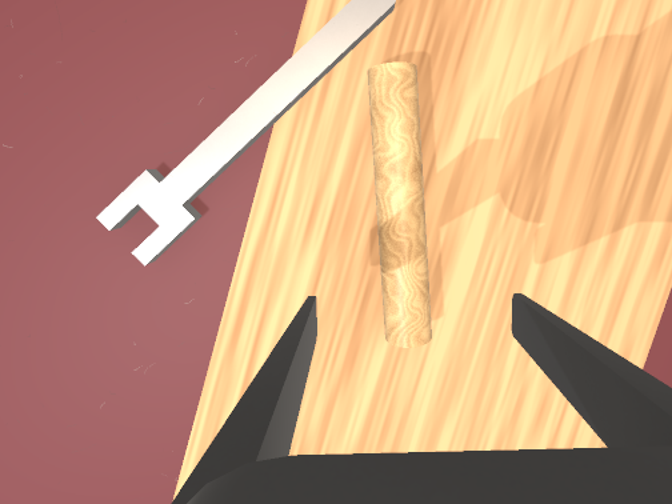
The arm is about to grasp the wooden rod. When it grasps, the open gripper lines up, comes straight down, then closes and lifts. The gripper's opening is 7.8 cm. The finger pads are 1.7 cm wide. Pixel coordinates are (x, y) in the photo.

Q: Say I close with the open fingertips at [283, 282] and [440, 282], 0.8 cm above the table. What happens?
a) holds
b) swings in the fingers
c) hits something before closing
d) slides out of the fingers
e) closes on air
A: a
